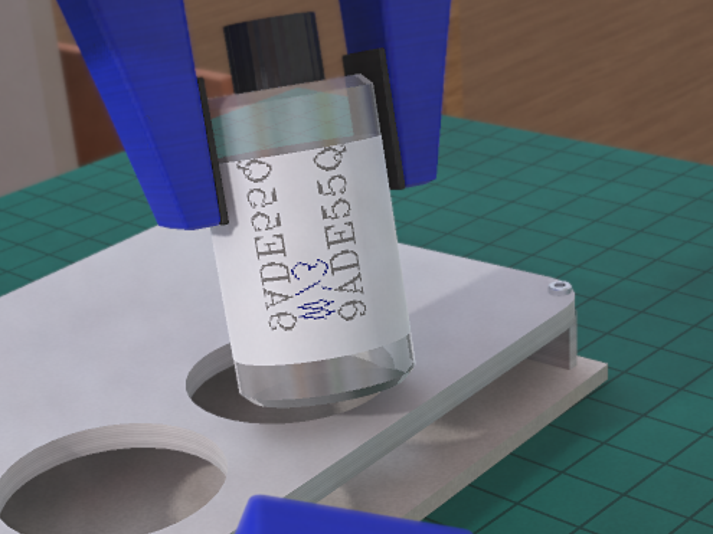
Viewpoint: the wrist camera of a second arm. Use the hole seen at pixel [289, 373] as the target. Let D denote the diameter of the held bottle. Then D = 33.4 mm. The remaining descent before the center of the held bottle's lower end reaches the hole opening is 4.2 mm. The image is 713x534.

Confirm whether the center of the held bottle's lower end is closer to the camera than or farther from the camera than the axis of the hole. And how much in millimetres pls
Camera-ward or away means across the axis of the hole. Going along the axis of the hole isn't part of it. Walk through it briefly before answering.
Bottom at (328, 387), hole at (289, 373)
Gap along the axis ≈ 4.2 mm
Pushed straight in, it lands at (330, 406)
Its miss has a component of 37.0 px closer to the camera
Scale that way ≈ 2.35 px/mm
Offset = 37.0 / 2.35 = 15.7 mm
=> 15.7 mm closer
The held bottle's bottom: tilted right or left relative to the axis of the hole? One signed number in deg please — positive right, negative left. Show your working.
Bottom at (328, 387)
50 mm back along its center line: (285, 119)
If it were straight, that would be at (305, 129)
The difference has a component of 18.5 px left
At about 5.66 px/mm, that's 18.5 / 5.66 = 3.3 mm
Its rear end leans asin(3.3 / 50) = 4° that way, so its bottom points right
=> 4
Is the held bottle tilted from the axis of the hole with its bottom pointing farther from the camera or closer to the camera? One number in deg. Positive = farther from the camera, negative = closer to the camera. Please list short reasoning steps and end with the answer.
If it were straight, the held bottle would be seen about 63° from end-on
It's seen about 78° from end-on
Its rear end leans 78 - 63 = 15° farther from the camera, so its bottom points closer to the camera
=> -15
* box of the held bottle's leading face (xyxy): [252, 367, 406, 407]
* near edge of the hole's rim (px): (293, 422)
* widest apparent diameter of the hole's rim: 210 px
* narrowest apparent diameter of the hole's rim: 93 px
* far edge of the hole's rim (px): (286, 329)
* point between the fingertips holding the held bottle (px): (298, 205)
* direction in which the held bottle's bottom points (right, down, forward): [0.16, 0.97, 0.21]
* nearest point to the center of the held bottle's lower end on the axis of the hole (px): (287, 354)
